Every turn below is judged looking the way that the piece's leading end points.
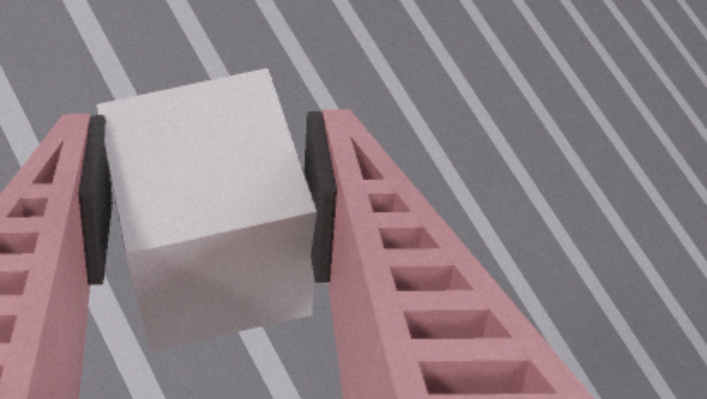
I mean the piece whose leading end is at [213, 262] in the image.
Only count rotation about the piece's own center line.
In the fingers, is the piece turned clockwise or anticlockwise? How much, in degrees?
12° anticlockwise
